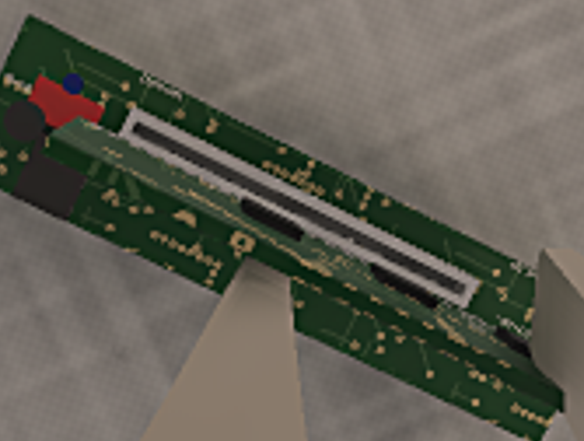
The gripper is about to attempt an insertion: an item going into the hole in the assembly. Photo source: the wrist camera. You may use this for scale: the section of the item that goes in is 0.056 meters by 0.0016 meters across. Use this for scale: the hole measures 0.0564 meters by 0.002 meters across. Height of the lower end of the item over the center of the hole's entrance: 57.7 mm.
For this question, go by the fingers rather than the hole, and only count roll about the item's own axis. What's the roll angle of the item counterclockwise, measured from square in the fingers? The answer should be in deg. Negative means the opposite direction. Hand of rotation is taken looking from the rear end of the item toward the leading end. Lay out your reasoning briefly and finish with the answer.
Across its leading end, its midline runs from (319, 255) to (326, 241)
Square in the fingers, that would run from (323, 255) to (323, 240)
So it's rolled about 26° clockwise
Answer: -26
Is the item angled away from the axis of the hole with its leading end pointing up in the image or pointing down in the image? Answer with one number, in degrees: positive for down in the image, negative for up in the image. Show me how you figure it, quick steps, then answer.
Leading end at (323, 248)
30 mm back along its center line: (370, 304)
If it were straight, that would be at (370, 303)
The difference has a component of 1.1 px down in the image
At about 12.37 px/mm, that's 1.1 / 12.37 = 0.1 mm
Its rear end leans asin(0.1 / 30) = 0° that way
Answer: 0
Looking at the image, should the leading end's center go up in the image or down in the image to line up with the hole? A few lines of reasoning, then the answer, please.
Leading end at (323, 248), hole at (303, 211)
Gap along the axis ≈ 57.7 mm
Pushed straight in, it lands at (275, 191)
Its miss has a component of 20.0 px up in the image
Scale that way ≈ 6.62 px/mm
Offset = 20.0 / 6.62 = 3.0 mm
Answer: Down
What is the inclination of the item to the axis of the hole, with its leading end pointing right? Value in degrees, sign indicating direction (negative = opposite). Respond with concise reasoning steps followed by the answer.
Leading end at (323, 248)
30 mm back along its center line: (370, 304)
If it were straight, that would be at (370, 303)
The difference has a component of 0.1 px right
At about 12.45 px/mm, that's 0.1 / 12.45 = 0.0 mm
Its rear end leans asin(0.0 / 30) = 0° that way
Answer: 0
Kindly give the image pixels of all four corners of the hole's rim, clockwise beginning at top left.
(139, 122), (465, 284), (459, 296), (133, 134)
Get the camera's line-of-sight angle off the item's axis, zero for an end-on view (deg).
11
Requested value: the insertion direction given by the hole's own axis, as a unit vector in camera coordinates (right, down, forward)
[-0.11, -0.19, 0.98]
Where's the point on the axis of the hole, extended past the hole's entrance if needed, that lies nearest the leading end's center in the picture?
(363, 276)
